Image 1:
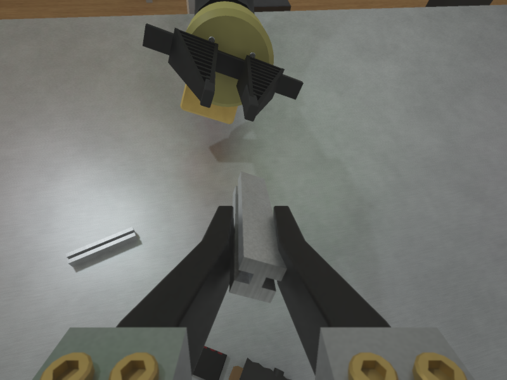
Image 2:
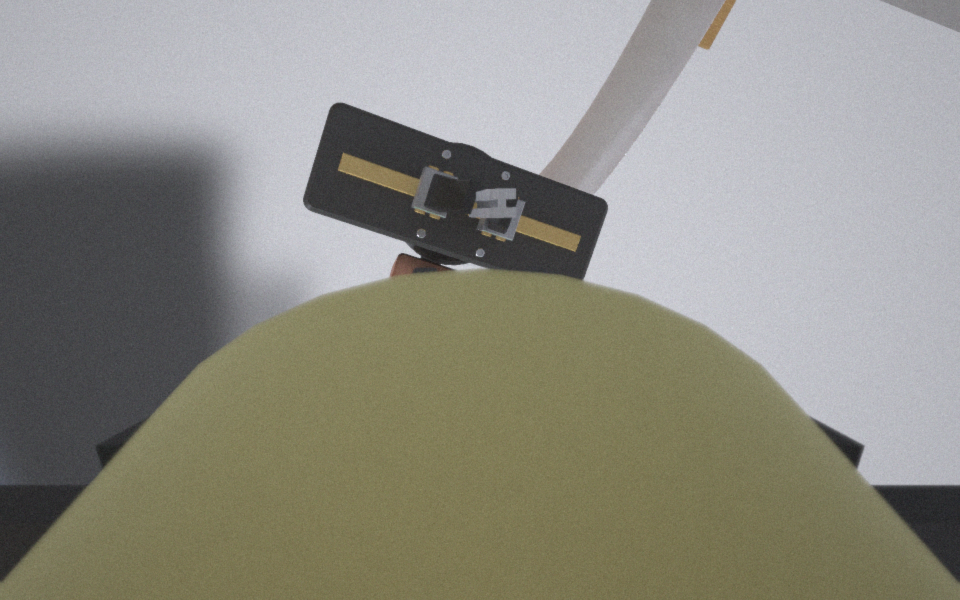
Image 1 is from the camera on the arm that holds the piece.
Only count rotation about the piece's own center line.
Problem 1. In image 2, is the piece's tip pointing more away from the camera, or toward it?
toward
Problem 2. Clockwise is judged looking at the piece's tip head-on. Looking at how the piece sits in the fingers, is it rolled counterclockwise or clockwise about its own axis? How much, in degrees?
counterclockwise, 20 deg
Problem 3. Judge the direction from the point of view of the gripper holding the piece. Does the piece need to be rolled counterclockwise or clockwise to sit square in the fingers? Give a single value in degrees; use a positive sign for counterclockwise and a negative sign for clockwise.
20
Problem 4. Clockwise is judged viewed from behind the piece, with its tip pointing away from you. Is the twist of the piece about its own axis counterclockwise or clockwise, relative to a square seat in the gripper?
clockwise
